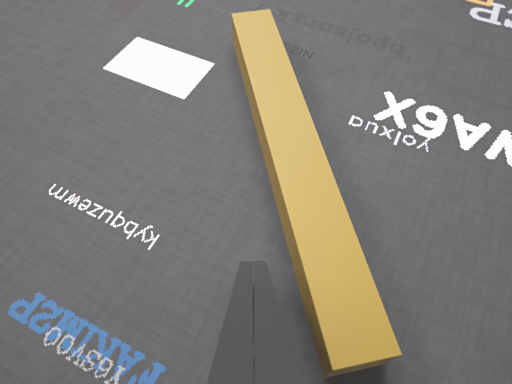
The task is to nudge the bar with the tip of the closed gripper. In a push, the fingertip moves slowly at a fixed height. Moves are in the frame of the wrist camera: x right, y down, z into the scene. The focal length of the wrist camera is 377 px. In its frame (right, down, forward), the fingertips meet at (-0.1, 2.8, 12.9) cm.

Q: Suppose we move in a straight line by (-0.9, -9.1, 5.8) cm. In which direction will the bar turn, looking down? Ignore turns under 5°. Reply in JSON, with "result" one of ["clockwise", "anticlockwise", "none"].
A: {"result": "none"}
